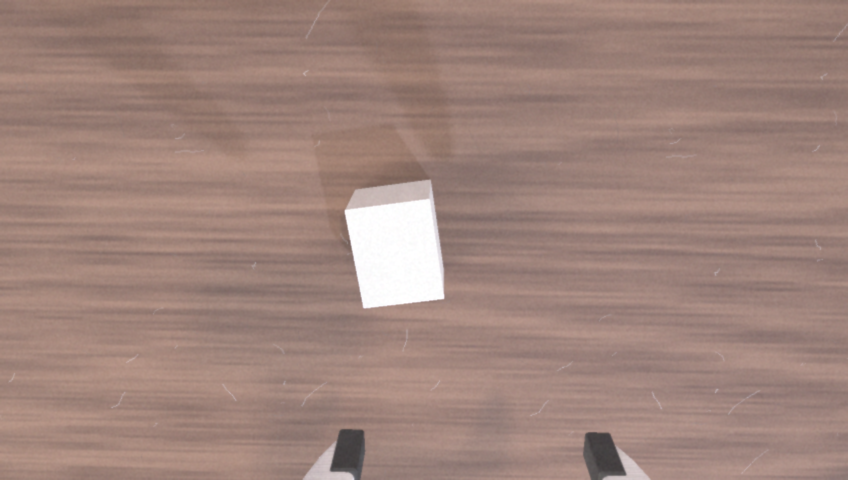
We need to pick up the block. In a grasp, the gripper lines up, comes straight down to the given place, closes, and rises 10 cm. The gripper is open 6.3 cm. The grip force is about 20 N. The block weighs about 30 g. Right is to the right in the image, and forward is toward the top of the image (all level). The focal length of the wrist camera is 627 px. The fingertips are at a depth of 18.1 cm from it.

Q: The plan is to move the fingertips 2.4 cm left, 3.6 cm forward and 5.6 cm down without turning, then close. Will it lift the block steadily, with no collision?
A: No.

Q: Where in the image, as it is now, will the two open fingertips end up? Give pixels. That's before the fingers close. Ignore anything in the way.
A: [311, 253] and [488, 254]
